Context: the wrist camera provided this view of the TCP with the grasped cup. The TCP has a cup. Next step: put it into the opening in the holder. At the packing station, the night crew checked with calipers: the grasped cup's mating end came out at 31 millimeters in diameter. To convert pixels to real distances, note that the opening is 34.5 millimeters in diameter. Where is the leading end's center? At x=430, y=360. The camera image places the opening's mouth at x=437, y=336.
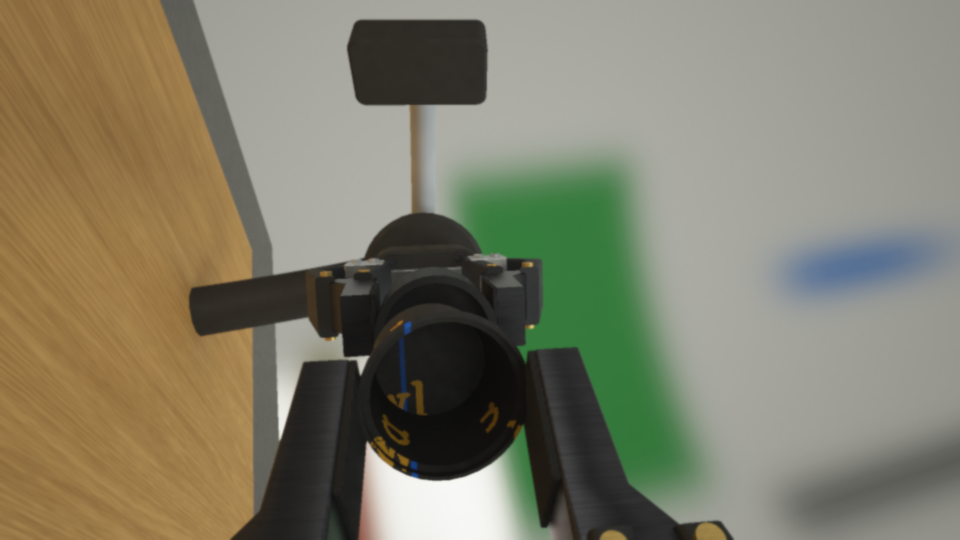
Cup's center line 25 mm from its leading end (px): x=444, y=392
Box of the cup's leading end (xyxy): [371, 303, 487, 417]
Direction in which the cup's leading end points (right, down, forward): [-0.21, -0.11, 0.97]
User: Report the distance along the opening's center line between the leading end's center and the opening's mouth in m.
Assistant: Unclear when looking along the axis: roughly 0.0130 to 0.0310 m. A side view would settle it.
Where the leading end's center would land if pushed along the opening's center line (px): x=427, y=336
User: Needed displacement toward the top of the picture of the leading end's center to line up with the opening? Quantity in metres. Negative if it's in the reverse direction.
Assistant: -0.0003
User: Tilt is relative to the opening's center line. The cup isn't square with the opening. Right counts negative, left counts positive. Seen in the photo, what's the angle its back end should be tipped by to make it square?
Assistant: 5°
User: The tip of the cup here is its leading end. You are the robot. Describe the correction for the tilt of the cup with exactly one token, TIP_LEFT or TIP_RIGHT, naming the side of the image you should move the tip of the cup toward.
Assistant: TIP_RIGHT
